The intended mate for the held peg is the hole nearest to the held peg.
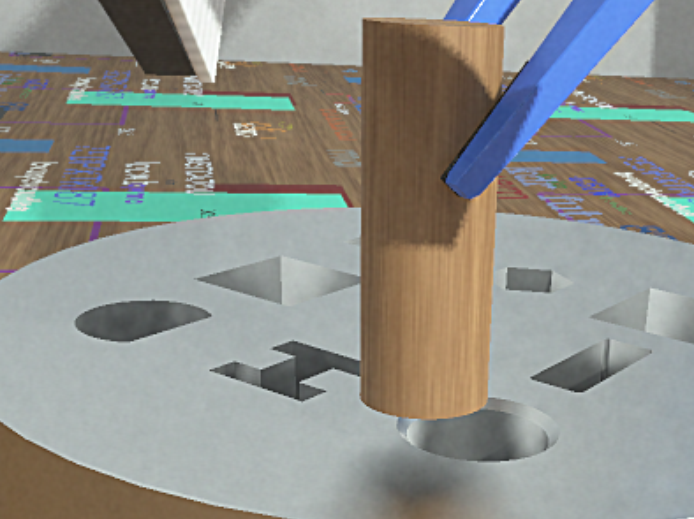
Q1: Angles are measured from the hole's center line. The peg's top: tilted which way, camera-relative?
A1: Away from the camera.
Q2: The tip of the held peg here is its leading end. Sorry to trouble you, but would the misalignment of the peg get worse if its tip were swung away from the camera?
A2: No
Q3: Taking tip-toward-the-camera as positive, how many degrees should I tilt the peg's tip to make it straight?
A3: -2 degrees
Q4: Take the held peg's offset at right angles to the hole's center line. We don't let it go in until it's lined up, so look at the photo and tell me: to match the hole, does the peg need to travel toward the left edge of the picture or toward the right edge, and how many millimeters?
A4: Toward the right edge, 9.0 mm
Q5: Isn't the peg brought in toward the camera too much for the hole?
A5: Yes
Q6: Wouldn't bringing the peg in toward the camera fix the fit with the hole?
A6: No
